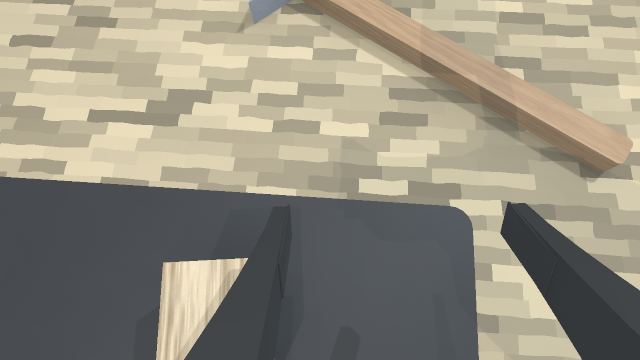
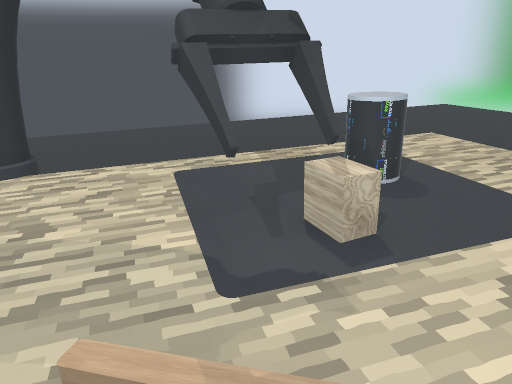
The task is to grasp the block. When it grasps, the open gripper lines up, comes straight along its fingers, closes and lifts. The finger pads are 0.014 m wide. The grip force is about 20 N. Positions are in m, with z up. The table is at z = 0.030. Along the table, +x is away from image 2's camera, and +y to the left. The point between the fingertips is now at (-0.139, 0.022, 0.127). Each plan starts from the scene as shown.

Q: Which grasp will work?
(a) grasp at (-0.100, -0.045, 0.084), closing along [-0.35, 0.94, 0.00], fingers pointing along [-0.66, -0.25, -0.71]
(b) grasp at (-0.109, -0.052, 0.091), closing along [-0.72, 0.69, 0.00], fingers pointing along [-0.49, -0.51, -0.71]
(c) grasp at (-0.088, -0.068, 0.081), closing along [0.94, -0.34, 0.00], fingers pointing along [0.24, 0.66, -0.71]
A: (a)
